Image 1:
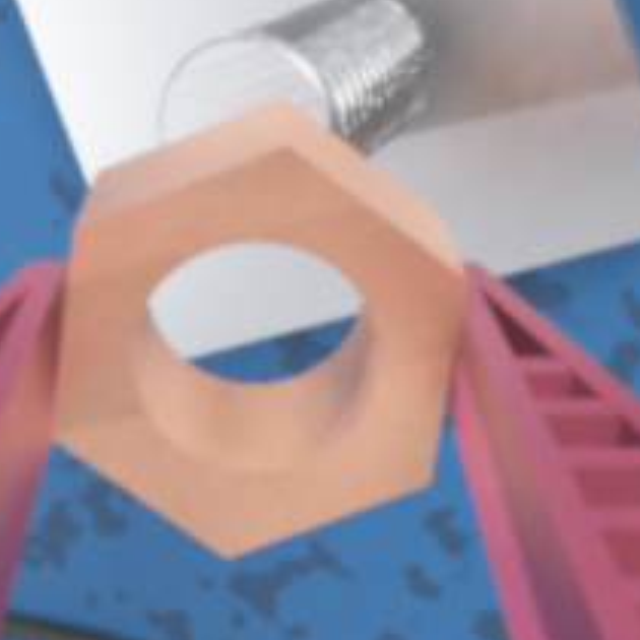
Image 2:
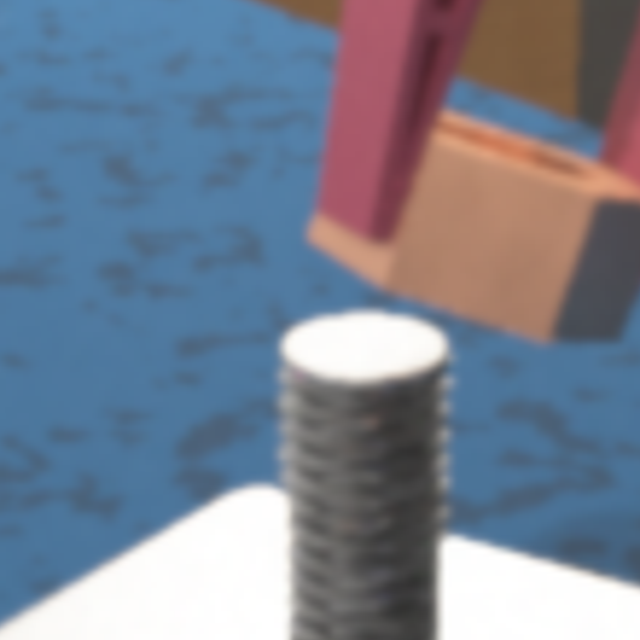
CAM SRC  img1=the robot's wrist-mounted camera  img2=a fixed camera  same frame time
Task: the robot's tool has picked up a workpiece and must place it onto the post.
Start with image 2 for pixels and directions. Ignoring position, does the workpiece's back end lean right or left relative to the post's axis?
Right

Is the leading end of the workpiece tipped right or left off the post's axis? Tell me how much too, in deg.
Left, 18.1 degrees

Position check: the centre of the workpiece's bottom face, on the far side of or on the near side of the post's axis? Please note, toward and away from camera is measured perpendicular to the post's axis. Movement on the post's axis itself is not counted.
Near side

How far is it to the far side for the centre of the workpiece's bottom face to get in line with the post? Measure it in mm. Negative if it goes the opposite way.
8.7

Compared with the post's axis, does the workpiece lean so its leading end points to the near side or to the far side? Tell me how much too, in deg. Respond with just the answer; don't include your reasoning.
Near side, 10.9 degrees

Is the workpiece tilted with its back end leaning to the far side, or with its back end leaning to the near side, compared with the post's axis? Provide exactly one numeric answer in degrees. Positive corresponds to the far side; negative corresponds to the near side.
10.9
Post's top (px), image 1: x=243, y=131
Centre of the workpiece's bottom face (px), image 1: x=255, y=284
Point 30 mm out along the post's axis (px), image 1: x=134, y=194
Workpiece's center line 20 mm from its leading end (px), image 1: x=256, y=358
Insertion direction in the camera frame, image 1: [0.36, -0.20, 0.91]
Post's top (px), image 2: x=365, y=345
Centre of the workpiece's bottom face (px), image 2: x=463, y=292
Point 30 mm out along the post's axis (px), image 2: x=365, y=137
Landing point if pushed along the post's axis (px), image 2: x=462, y=369
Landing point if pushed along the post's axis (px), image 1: x=288, y=256

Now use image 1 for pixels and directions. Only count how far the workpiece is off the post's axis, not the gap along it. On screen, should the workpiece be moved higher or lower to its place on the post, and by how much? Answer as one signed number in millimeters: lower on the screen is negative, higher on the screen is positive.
+14.9 mm

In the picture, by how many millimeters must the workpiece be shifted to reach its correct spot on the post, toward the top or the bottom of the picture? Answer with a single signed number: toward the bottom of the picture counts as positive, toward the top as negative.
-14.9 mm

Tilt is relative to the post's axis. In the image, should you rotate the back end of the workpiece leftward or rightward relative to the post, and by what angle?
Leftward, 20.9°
